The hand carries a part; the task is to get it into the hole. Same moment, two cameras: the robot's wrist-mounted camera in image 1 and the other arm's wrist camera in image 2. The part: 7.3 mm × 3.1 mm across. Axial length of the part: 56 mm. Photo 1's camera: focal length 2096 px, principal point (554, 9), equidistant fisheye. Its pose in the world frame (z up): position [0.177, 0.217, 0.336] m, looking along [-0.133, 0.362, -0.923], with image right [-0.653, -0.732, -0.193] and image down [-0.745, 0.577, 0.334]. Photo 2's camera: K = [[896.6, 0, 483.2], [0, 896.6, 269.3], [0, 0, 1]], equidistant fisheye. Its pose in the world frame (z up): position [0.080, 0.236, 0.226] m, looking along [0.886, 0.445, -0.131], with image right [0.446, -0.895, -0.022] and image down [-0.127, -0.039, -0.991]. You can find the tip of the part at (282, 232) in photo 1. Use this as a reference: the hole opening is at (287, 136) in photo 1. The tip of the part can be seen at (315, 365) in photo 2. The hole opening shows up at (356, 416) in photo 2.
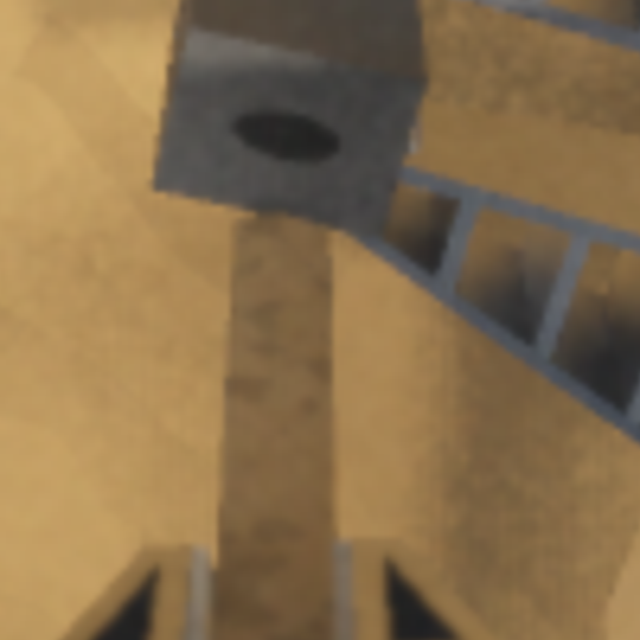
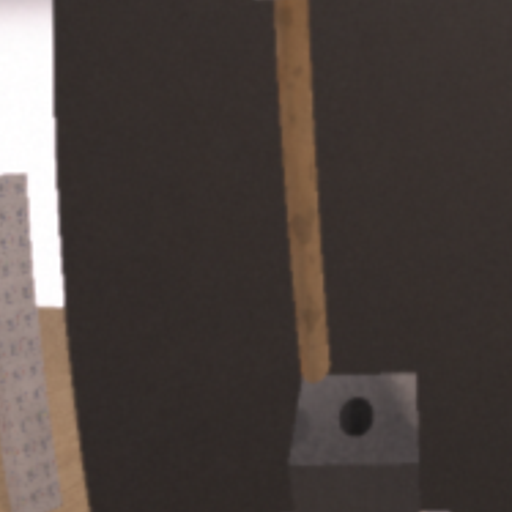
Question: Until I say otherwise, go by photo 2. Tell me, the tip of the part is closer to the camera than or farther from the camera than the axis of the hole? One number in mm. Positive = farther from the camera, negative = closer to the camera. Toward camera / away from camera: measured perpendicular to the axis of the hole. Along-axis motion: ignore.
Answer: 0
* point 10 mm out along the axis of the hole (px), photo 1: (286, 200)
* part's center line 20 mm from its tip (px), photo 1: (280, 386)
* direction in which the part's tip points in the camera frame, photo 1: [-0.10, -0.41, 0.90]
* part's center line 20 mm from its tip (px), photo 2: (301, 197)
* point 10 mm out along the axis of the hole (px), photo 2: (351, 342)
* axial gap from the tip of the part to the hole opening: 7 mm
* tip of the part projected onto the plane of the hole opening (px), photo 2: (320, 420)
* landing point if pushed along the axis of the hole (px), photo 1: (283, 184)
